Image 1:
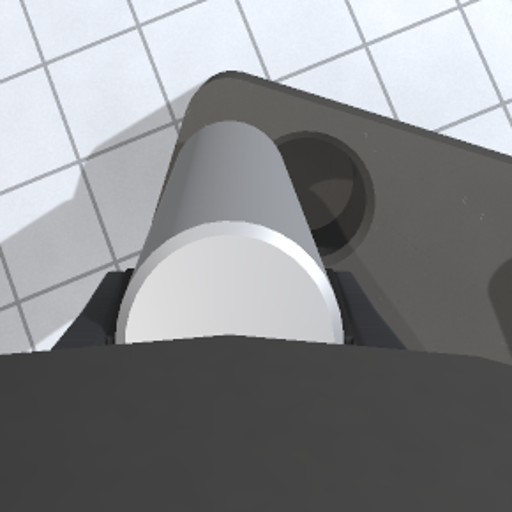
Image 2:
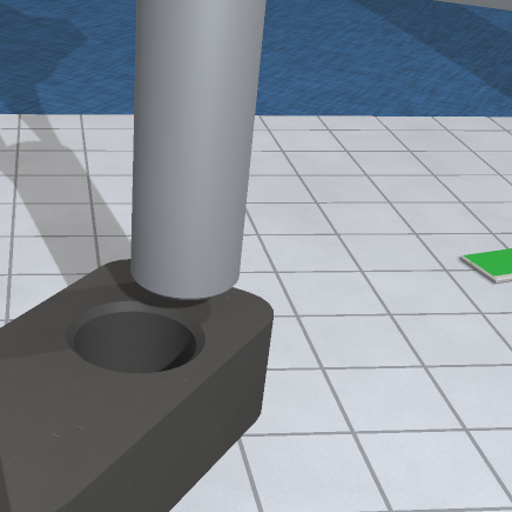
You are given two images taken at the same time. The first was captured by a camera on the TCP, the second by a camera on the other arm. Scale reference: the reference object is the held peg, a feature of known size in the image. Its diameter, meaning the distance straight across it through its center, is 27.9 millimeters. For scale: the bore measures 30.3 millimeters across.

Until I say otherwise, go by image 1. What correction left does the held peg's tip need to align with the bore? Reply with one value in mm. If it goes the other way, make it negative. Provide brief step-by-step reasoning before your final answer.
Leading end at (229, 177), bore at (308, 199)
Gap along the axis ≈ 8.0 mm
Pushed straight in, it lands at (230, 171)
Its miss has a component of 77.4 px left
Scale that way ≈ 3.88 px/mm
Offset = 77.4 / 3.88 = 19.9 mm
=> -19.9

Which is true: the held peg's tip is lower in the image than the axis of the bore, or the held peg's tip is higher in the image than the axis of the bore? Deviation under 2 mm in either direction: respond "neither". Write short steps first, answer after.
Leading end at (229, 177), bore at (308, 199)
Gap along the axis ≈ 8.0 mm
Pushed straight in, it lands at (230, 171)
Its miss has a component of 27.6 px up in the image
Scale that way ≈ 4.01 px/mm
Offset = 27.6 / 4.01 = 6.9 mm
=> higher

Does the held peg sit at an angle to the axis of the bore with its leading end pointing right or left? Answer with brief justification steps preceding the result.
Leading end at (229, 177)
50 mm back along its center line: (229, 236)
If it were straight, that would be at (219, 236)
The difference has a component of 9.7 px right
At about 5.53 px/mm, that's 9.7 / 5.53 = 1.8 mm
Its back end leans asin(1.8 / 50) = 2° that way, so its leading end points left
=> left

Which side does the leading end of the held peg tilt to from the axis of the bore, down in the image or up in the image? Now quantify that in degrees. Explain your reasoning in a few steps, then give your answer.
Leading end at (229, 177)
50 mm back along its center line: (229, 236)
If it were straight, that would be at (219, 236)
The difference has a component of 0.6 px down in the image
At about 5.79 px/mm, that's 0.6 / 5.79 = 0.1 mm
Its back end leans asin(0.1 / 50) = 0° that way
=> 0°
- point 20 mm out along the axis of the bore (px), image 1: (314, 220)
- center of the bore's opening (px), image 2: (135, 334)
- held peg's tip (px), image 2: (184, 275)
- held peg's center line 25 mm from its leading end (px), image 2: (190, 184)
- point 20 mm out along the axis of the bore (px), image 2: (138, 261)
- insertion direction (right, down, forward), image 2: [-0.03, 0.85, 0.52]
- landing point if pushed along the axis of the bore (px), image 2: (182, 302)
